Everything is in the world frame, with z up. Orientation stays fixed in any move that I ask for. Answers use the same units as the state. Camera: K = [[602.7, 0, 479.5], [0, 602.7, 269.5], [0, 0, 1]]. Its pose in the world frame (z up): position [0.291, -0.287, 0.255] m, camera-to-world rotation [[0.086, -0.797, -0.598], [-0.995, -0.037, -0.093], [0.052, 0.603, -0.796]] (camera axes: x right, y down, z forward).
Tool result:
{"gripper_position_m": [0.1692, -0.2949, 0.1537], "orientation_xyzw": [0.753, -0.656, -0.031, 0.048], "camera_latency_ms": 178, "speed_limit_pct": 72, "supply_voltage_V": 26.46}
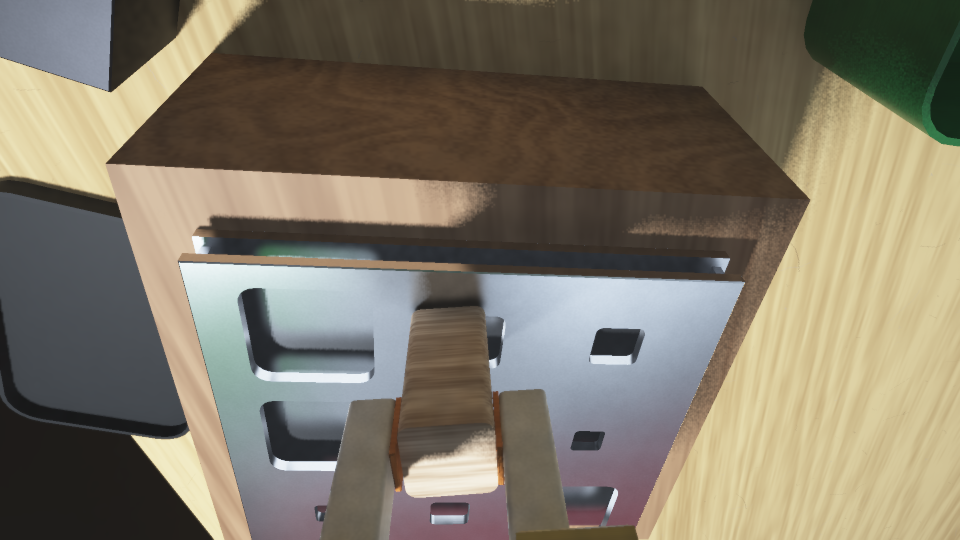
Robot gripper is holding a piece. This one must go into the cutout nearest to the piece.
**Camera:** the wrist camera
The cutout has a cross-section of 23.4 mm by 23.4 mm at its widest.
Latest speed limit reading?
72%
